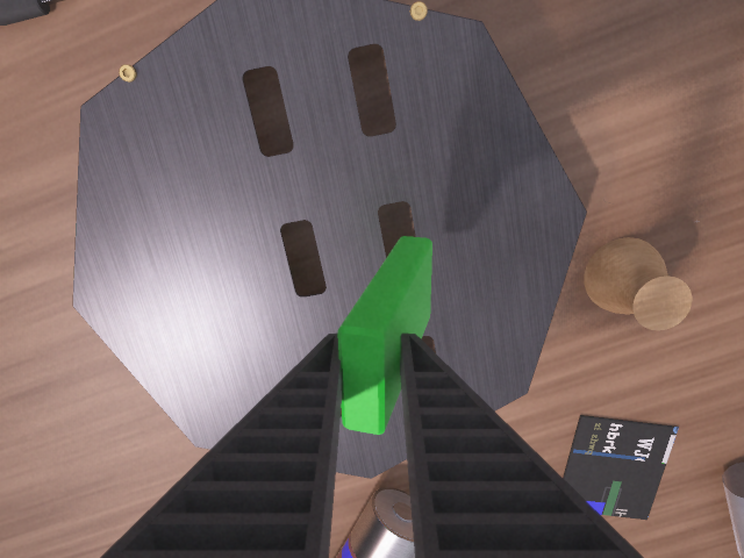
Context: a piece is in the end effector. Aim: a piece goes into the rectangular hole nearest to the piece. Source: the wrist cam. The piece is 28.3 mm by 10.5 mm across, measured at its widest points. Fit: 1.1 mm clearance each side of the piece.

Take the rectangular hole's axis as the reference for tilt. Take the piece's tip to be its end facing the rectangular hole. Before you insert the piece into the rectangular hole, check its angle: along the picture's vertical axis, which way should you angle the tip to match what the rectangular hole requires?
Down
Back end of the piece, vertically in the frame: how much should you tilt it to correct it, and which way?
7°, up
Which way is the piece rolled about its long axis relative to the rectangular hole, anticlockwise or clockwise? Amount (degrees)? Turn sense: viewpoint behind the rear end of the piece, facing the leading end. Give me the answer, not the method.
11 deg clockwise
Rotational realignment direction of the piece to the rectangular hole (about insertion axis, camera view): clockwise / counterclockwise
counterclockwise
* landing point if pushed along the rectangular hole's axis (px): x=409, y=245
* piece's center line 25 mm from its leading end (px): x=396, y=314
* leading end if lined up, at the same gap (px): x=404, y=273
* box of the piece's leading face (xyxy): [402, 238, 429, 315]
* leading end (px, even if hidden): x=415, y=277
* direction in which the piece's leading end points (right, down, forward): [0.28, -0.41, 0.87]
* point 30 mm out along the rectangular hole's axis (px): x=402, y=263
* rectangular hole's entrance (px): x=399, y=241
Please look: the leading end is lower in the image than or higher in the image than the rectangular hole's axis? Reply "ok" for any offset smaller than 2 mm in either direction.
ok
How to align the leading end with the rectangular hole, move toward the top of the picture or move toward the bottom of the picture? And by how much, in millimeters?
1.3 mm up
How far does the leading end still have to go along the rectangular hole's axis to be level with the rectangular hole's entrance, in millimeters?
Hard to tell from nearly end-on: roughly 33 to 56 mm. A look from the side would help.
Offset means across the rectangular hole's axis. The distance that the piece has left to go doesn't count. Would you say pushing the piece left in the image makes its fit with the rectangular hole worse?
No
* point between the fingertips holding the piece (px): x=371, y=351
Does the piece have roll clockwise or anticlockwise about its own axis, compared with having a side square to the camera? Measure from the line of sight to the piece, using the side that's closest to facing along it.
anticlockwise
